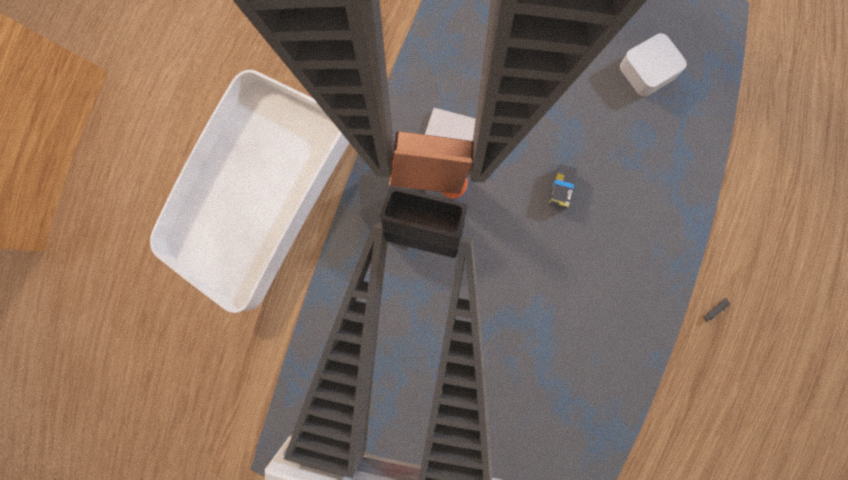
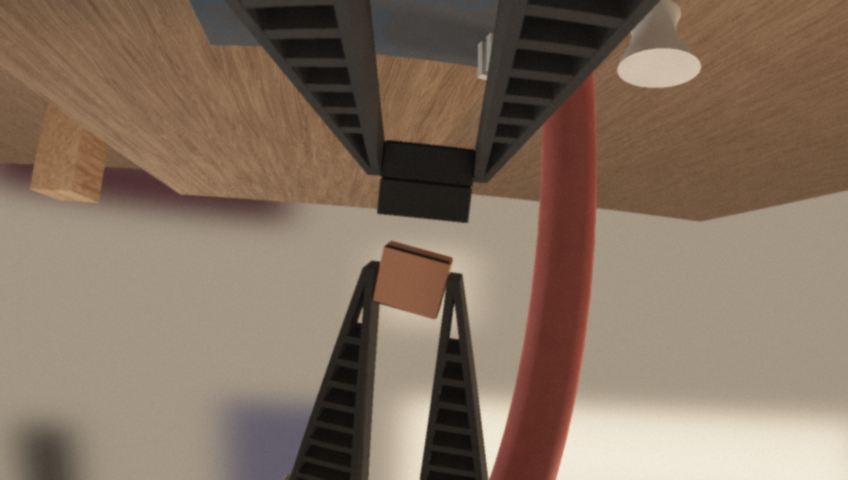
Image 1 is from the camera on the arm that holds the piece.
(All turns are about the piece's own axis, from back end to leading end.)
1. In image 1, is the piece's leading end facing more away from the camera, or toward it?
Away
